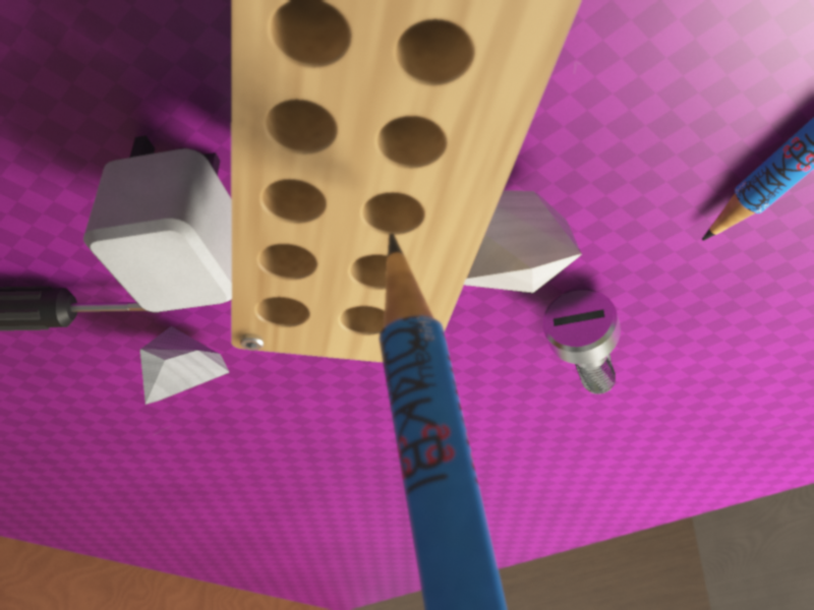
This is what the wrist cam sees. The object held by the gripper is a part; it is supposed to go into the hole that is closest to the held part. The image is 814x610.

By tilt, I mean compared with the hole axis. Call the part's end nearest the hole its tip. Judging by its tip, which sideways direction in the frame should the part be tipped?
Right

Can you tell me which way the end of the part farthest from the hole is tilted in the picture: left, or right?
Right

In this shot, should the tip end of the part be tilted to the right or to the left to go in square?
It should be tilted to the right.

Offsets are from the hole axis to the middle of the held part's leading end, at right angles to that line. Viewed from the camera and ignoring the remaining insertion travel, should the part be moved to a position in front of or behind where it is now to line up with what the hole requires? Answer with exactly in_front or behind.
behind

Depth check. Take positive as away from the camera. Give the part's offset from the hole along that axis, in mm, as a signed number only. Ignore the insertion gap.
-3.4
